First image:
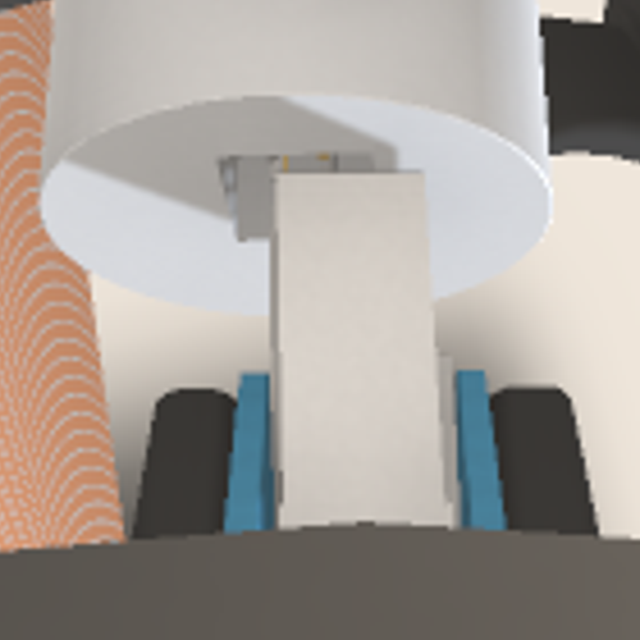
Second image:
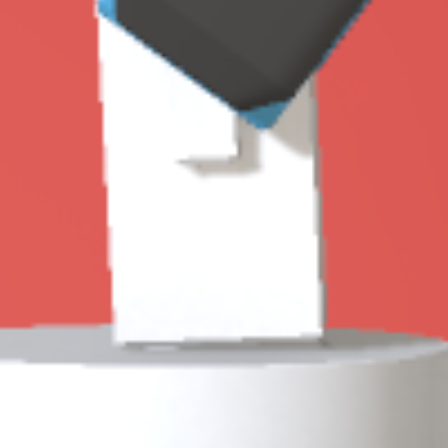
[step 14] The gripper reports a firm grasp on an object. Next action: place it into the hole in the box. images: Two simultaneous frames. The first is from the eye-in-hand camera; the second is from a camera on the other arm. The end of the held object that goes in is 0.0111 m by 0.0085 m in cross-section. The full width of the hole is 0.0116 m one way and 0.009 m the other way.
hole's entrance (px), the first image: [301, 199]
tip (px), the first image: [343, 206]
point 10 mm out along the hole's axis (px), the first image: [300, 355]
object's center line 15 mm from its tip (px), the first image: [352, 452]
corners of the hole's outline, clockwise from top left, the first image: [215, 156], [372, 152], [379, 237], [236, 241]
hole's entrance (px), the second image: [225, 342]
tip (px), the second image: [225, 336]
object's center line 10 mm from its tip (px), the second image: [216, 158]
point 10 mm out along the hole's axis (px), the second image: [225, 168]
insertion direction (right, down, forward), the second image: [0.00, 1.00, 0.02]
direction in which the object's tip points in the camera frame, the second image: [0.05, 1.00, 0.04]
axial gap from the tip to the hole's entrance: 0.5 mm
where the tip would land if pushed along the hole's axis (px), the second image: [225, 345]
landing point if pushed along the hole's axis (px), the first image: [343, 198]

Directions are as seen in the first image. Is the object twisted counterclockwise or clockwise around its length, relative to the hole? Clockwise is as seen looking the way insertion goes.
clockwise

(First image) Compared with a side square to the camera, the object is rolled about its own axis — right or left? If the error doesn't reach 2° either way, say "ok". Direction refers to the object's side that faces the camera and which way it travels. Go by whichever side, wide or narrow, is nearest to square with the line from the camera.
right

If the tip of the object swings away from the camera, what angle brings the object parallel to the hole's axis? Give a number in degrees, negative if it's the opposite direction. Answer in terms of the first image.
3

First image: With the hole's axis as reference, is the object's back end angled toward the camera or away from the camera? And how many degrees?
away, 3°

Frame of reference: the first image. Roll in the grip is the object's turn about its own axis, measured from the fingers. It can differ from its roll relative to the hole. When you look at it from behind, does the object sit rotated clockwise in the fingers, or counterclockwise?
clockwise

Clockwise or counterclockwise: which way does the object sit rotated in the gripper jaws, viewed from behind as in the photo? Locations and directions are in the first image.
Clockwise

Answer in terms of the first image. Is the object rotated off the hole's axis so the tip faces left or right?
left

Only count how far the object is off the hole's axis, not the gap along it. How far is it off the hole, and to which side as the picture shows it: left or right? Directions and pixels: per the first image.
2.5 mm to the right

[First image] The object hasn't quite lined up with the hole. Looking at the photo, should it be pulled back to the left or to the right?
It should be pulled back to the left.
